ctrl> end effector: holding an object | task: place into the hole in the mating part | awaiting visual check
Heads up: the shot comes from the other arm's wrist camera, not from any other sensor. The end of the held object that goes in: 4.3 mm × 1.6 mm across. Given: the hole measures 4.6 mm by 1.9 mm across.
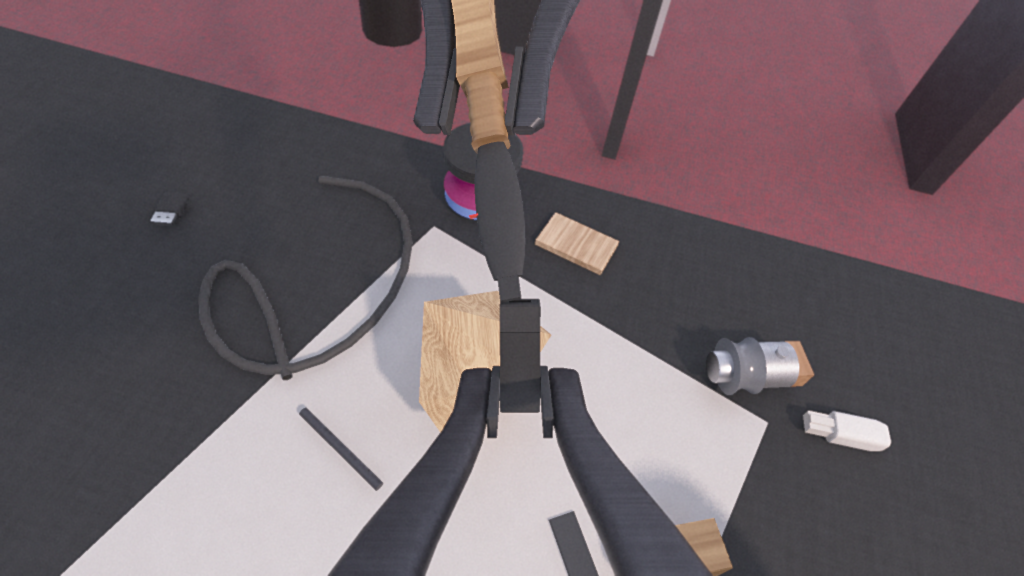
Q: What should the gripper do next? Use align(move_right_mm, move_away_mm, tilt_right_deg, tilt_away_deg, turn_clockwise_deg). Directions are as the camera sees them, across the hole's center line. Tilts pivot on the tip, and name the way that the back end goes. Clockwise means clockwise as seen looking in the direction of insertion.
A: align(1.9, 2.2, 7, -32, -10)
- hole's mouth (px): (520, 301)
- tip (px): (510, 299)
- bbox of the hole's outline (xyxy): [508, 300, 531, 302]
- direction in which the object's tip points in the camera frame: [0.13, 0.94, -0.33]
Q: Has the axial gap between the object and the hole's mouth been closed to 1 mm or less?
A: yes
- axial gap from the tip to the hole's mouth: 0.0010 m
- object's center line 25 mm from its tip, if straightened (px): (510, 176)
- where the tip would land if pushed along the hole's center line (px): (510, 304)
